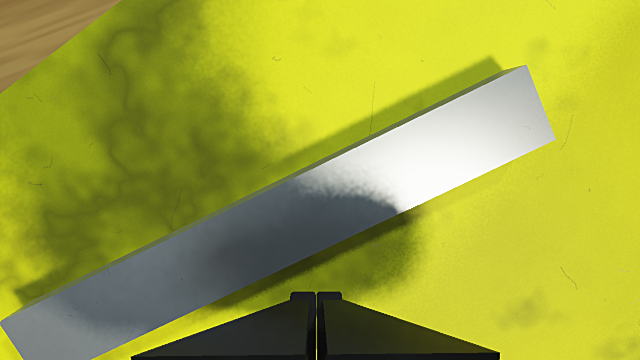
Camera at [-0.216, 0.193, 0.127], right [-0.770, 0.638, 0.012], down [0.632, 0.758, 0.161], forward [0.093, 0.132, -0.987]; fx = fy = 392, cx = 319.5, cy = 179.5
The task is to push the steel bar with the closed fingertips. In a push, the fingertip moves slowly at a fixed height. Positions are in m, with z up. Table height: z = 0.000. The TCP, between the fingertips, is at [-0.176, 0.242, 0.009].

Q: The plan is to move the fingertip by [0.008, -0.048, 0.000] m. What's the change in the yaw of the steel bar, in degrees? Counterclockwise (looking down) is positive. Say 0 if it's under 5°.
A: -21
